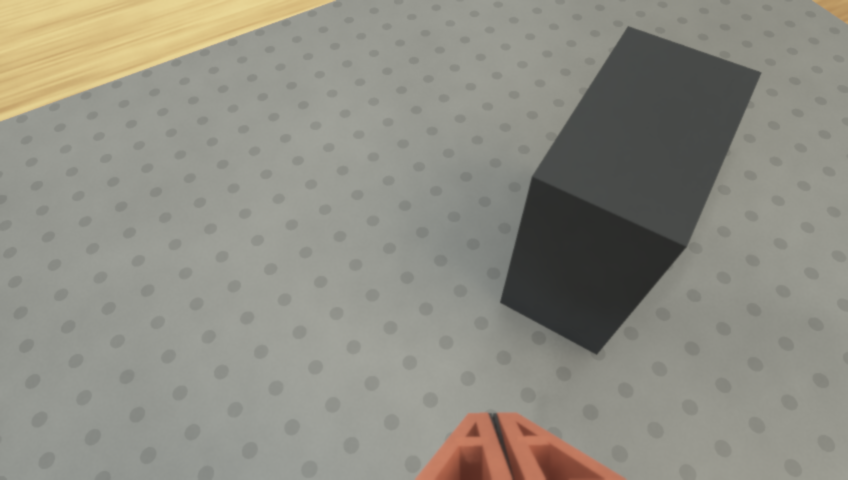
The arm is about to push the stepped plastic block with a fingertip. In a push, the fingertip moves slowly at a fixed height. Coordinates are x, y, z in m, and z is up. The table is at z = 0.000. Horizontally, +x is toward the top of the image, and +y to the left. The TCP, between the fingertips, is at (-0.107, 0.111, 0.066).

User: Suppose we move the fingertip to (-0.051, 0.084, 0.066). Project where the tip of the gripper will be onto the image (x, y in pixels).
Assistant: (594, 198)

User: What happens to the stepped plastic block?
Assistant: It slides along with almost no turn.

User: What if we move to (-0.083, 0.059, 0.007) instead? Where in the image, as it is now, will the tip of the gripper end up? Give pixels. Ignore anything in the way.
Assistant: (644, 402)

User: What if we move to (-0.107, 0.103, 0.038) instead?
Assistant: (516, 476)
